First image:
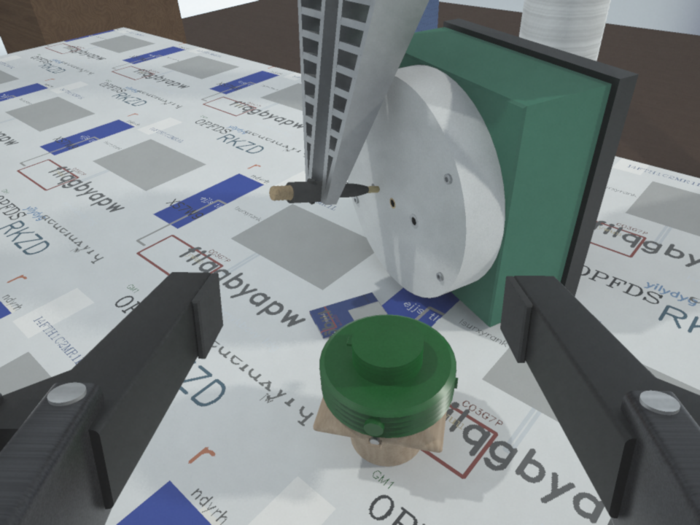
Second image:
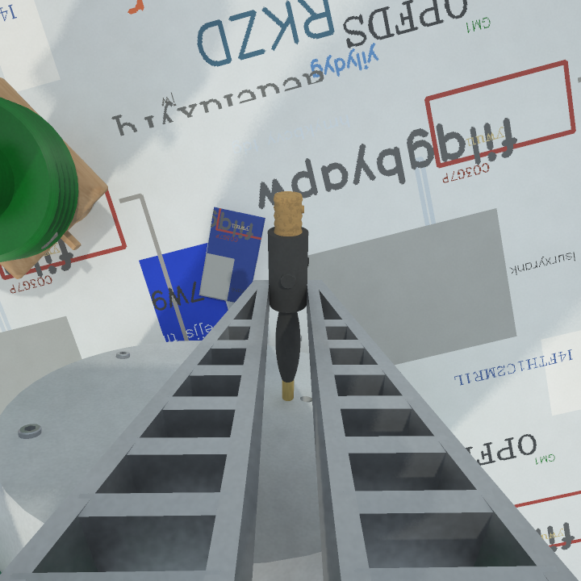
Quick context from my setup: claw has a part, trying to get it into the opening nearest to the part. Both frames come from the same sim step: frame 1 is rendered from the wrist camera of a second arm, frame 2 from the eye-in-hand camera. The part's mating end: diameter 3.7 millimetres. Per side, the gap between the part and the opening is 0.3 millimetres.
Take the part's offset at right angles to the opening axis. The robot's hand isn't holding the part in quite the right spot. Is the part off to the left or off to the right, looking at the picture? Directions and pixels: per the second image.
It's off to the left.

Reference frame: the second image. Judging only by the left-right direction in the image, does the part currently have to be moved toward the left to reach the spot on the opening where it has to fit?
No

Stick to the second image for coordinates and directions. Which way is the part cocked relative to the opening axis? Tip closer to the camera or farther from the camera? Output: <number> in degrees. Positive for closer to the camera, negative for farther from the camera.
-17

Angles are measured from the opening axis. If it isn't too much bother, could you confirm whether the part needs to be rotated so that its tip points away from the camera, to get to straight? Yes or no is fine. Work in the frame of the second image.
No

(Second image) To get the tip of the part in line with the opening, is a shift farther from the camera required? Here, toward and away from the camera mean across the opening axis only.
Yes
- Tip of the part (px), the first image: [377, 189]
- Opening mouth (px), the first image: [373, 187]
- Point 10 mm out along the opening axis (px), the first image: [357, 191]
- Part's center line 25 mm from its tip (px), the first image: [340, 190]
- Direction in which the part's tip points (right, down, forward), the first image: [0.80, -0.11, 0.58]
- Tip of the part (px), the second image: [287, 397]
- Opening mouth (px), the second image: [306, 399]
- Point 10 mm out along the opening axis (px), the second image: [310, 369]
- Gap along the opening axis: 0.7 mm
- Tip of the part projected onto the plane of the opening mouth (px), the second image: [287, 399]
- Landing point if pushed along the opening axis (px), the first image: [378, 188]

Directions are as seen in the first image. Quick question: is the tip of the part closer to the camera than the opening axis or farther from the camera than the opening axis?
Closer
